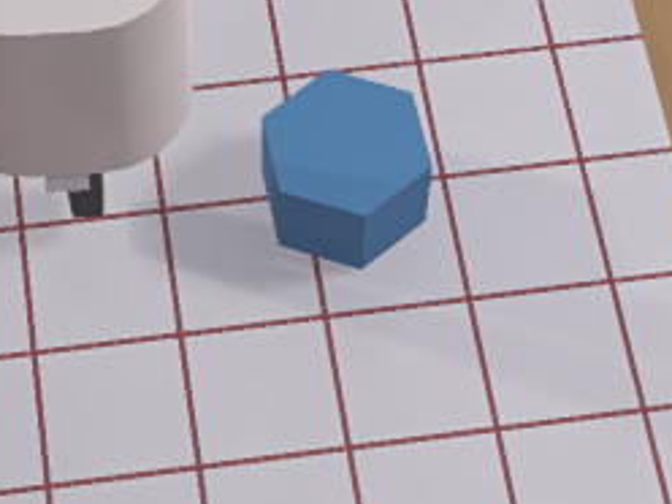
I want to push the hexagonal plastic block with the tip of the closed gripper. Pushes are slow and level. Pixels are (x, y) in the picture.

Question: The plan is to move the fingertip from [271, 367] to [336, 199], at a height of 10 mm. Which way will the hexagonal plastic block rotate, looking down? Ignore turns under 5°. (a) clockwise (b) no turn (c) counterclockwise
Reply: b
